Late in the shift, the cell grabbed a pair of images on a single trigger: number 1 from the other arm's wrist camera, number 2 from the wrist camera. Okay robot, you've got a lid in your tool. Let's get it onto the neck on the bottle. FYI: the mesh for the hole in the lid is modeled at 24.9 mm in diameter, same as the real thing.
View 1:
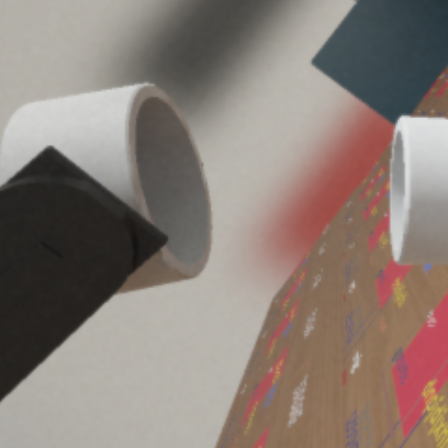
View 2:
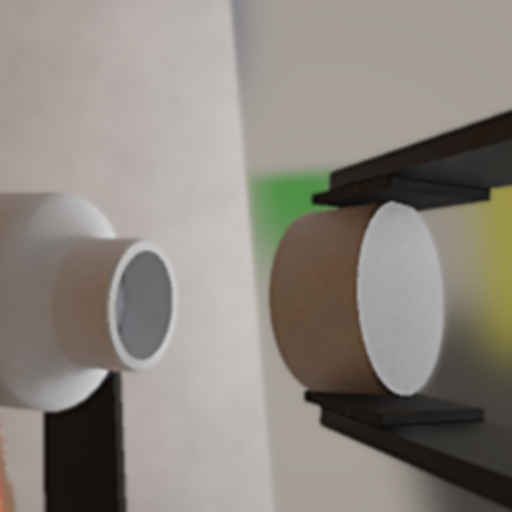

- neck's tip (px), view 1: (397, 190)
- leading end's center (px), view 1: (175, 181)
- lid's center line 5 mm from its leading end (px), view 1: (139, 188)
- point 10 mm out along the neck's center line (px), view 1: (330, 189)
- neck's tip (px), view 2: (146, 305)
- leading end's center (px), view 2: (321, 301)
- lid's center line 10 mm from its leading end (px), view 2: (375, 298)
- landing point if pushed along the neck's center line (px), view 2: (147, 294)
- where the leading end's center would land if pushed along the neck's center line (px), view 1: (396, 186)
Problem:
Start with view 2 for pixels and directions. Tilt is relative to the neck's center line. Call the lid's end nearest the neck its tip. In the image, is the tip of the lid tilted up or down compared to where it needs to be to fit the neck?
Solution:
down
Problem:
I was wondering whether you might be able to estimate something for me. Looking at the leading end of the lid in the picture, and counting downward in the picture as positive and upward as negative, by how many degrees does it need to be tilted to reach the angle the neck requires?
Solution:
-4°
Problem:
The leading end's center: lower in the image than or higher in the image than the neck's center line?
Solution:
higher
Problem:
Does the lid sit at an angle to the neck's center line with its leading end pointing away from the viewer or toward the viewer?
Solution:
away
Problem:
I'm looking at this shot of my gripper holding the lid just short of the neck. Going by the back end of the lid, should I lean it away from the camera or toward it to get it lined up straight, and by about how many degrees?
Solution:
Away from the camera, 15°
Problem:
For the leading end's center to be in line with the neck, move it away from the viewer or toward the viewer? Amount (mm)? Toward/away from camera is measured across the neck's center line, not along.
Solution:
toward, 0.1 mm
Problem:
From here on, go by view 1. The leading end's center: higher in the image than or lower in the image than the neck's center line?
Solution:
higher
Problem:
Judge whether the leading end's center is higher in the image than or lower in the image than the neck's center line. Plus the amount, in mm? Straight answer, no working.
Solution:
higher, 0.7 mm
